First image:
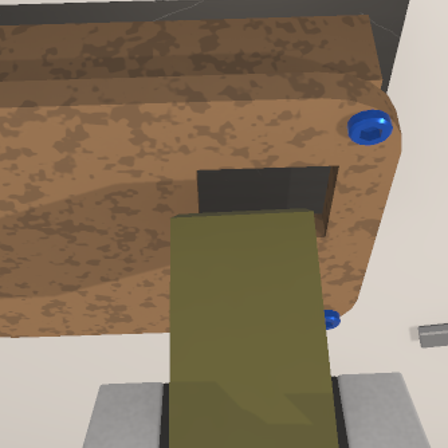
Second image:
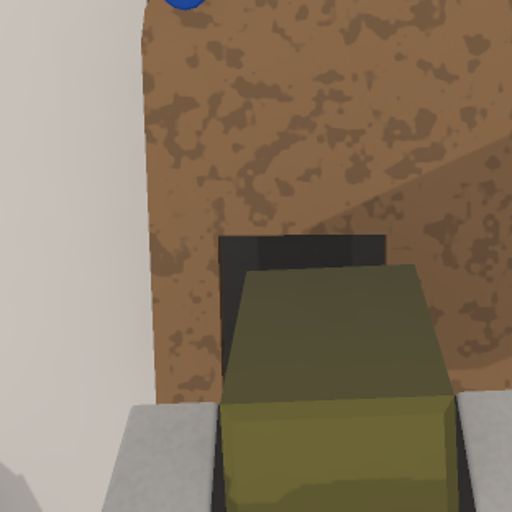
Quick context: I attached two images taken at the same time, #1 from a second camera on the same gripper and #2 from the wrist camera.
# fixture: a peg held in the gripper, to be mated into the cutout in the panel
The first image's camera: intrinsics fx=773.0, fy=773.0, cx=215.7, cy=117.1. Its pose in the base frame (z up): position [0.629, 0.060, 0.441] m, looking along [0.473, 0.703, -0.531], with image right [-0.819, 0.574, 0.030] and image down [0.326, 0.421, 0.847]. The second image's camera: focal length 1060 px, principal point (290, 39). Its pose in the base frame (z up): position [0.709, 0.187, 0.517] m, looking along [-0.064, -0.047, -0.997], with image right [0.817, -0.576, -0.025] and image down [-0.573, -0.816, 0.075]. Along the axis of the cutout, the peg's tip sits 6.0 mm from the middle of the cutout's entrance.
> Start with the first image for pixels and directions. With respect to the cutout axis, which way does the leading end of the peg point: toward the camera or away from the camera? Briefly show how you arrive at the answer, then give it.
Leading end at (242, 237)
20 mm back along its center line: (249, 377)
If it were straight, that would be at (250, 372)
The difference has a component of 4.9 px away from the camera
At about 2.75 px/mm, that's 4.9 / 2.75 = 1.8 mm
Its back end leans asin(1.8 / 20) = 5° that way, so its leading end points toward the camera
So: toward

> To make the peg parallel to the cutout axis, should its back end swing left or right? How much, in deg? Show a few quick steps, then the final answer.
Leading end at (242, 237)
20 mm back along its center line: (249, 377)
If it were straight, that would be at (250, 372)
The difference has a component of 1.3 px left
At about 7.64 px/mm, that's 1.3 / 7.64 = 0.2 mm
Its back end leans asin(0.2 / 20) = 1° that way, so its leading end points right
So: right, 1 degree

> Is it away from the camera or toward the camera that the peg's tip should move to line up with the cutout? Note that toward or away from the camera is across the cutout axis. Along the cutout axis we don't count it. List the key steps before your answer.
The first image: leading end at (242, 237), cutout at (265, 205)
The second image: leading end at (334, 345), cutout at (303, 313)
Let g be the gap along the axis, d the offset away from the first image's camera, and s the offset to the right in the first image
s ≈ -3.6 mm
In the first image it looks 4.3 mm out along the axis: 0.85 g + 0.53 d + 0.01 s = 4.3
In the second image it looks 3.5 mm out along the axis: 0.43 g - 0.9 d + 0.09 s = 3.5
Solving: g = 6.0 mm, d = -1.4 mm
So: away

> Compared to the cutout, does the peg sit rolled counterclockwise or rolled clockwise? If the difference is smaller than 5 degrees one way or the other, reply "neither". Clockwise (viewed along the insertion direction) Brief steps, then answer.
Across its leading end, its midline runs from (184, 240) to (302, 234)
Matched to the cutout, that would run from (184, 239) to (301, 235)
So it's rolled about 2° counterclockwise
So: neither
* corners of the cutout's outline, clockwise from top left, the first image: (196, 170), (339, 165), (325, 237), (200, 241)
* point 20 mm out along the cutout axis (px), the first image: (275, 331)
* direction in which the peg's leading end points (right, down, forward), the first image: [-0.03, -0.83, 0.55]
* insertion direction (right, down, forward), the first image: [-0.03, -0.78, 0.62]
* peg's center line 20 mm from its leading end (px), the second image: (338, 423)
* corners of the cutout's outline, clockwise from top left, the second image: (217, 235), (386, 234), (386, 390), (222, 390)
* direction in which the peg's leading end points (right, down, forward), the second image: [0.02, -0.10, 0.99]
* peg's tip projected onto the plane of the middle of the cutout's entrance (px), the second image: (333, 322)
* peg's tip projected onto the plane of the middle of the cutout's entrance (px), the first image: (240, 202)

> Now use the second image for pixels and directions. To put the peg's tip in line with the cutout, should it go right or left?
left

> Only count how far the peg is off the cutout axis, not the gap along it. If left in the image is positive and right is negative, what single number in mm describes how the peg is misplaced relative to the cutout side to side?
-3.7 mm
